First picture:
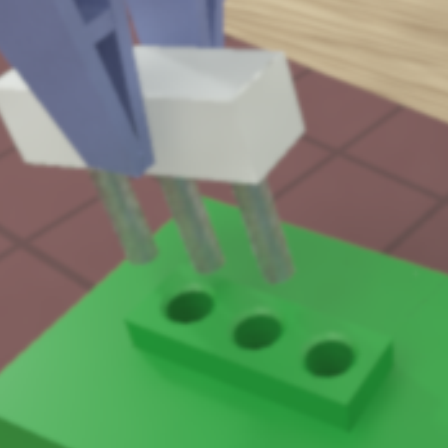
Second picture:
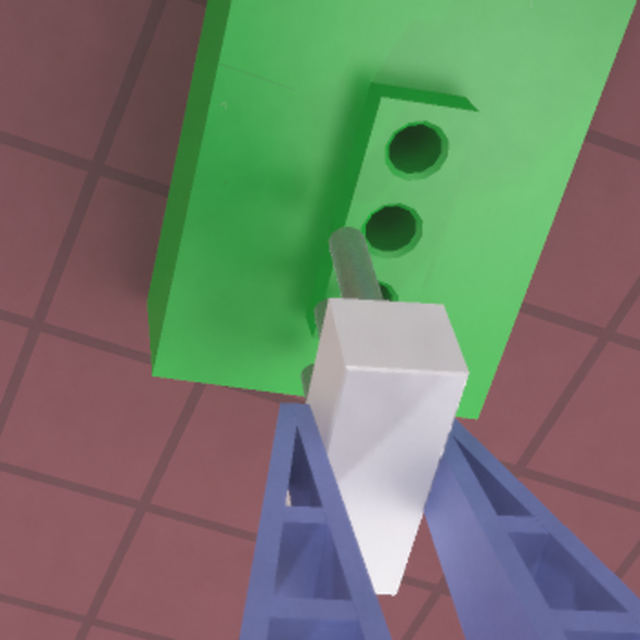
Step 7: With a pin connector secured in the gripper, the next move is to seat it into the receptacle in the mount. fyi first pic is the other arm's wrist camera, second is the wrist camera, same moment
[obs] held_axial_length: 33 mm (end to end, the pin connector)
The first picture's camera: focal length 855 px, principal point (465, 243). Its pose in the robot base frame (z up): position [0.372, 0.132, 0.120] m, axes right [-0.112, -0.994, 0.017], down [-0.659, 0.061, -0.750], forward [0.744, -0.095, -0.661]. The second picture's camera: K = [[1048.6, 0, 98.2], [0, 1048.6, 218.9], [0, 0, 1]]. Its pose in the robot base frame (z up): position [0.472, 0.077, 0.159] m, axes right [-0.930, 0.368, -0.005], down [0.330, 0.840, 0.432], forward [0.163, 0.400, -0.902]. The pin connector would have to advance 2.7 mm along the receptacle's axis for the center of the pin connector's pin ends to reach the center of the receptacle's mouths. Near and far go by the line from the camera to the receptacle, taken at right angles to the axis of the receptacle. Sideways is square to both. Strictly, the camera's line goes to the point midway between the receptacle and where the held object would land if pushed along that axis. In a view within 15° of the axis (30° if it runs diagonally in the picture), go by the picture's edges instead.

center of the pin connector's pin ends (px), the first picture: (209, 264)
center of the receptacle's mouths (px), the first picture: (257, 328)
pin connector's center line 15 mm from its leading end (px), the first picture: (177, 182)
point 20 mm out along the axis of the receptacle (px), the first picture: (234, 222)
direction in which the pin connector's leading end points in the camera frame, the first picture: [0.12, 0.79, 0.60]
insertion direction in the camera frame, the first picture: [-0.02, 0.75, 0.66]
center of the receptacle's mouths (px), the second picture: (391, 231)
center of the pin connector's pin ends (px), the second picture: (330, 311)
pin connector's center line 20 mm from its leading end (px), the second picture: (354, 413)
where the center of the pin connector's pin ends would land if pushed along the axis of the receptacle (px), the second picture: (327, 301)
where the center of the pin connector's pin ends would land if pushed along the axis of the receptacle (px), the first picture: (212, 277)
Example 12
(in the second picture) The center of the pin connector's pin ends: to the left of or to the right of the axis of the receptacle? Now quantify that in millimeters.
12 mm left
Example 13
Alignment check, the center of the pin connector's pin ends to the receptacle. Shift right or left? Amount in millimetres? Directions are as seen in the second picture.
12 mm right
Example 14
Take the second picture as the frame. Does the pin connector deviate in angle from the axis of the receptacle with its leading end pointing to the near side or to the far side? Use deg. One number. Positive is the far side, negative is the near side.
-6.8
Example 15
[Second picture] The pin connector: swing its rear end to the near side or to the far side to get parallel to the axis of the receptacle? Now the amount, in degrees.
6.8° to the near side
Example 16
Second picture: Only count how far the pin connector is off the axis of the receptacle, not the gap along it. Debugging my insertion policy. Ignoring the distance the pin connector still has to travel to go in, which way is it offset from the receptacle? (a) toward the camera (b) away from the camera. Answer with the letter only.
b
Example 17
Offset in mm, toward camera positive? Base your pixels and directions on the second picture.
-6 mm
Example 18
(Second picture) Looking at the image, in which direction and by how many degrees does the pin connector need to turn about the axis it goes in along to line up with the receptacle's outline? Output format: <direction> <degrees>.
clockwise 5.9
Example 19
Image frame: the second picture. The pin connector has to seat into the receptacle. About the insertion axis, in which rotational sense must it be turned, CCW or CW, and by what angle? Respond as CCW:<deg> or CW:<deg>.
CW:5.9
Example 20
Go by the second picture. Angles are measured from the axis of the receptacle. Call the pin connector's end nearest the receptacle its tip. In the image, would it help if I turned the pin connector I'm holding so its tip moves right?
No
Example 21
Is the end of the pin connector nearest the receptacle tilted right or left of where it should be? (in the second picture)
right
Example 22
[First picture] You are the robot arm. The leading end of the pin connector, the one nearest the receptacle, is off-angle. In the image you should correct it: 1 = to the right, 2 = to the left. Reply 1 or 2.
2
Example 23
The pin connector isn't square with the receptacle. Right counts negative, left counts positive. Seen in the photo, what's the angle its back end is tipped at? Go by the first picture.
5.9°
